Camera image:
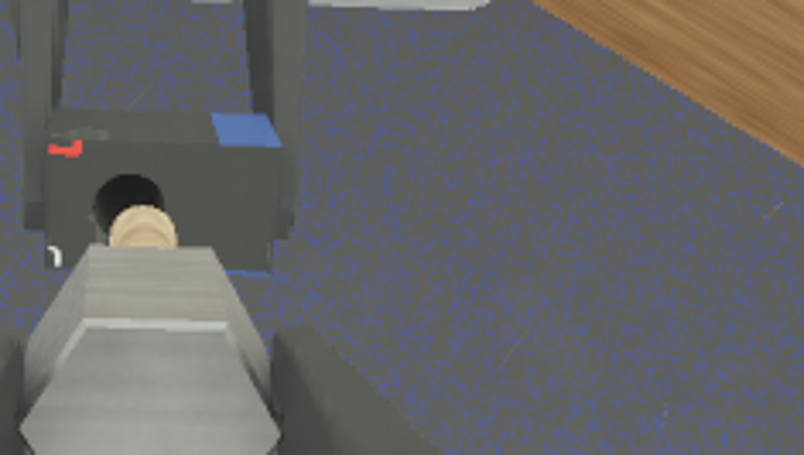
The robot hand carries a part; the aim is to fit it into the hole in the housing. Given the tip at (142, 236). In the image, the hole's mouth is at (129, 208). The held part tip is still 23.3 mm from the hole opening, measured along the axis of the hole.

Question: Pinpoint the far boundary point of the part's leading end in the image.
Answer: (143, 266)
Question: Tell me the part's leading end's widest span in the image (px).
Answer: 65 px
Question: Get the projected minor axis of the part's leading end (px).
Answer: 61 px
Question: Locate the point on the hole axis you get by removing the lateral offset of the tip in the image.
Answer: (129, 273)
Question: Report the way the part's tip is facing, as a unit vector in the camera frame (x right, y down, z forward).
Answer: [-0.01, -0.37, 0.93]
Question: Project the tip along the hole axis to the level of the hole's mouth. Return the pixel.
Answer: (140, 176)
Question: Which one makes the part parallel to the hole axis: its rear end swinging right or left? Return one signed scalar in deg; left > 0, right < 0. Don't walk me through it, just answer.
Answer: 0
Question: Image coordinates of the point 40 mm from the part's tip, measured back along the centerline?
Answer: (150, 417)
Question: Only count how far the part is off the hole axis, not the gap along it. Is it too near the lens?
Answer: Yes
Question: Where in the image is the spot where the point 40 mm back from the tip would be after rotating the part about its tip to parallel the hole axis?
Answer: (148, 414)
